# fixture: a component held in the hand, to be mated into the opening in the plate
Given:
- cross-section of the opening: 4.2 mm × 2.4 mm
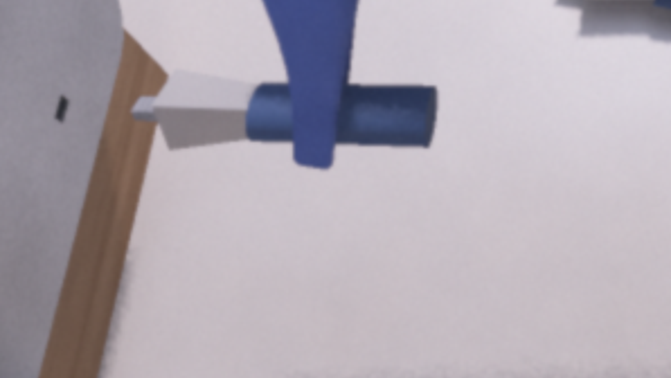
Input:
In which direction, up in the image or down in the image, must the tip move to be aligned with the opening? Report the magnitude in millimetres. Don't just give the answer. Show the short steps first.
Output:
Tip at [137, 108], opening at [62, 109]
Gap along the axis ≈ 14.1 mm
Pushed straight in, it lands at [57, 105]
Its miss has a component of 3.2 px up in the image
Scale that way ≈ 6.3 px/mm
Offset = 3.2 / 6.3 = 0.5 mm
Answer: Down, 0.5 mm

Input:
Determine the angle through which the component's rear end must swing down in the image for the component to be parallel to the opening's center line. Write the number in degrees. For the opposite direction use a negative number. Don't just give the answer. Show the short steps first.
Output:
Tip at [137, 108]
30 mm back along its center line: [322, 113]
If it were straight, that would be at [322, 114]
The difference has a component of 1.4 px up in the image
At about 6.84 px/mm, that's 1.4 / 6.84 = 0.2 mm
Its rear end leans asin(0.2 / 30) = 0° that way
Answer: 0

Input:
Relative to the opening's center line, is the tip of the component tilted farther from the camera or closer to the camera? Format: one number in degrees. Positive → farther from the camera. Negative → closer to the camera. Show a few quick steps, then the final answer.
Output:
If it were straight, the component would be seen about 59° from end-on
It's seen about 60° from end-on
Its rear end leans 60 - 59 = 1° farther from the camera, so its tip points closer to the camera
Answer: -1
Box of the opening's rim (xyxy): [54, 94, 69, 124]
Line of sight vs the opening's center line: 55°
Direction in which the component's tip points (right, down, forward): [-0.98, -0.05, 0.21]
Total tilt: 1°
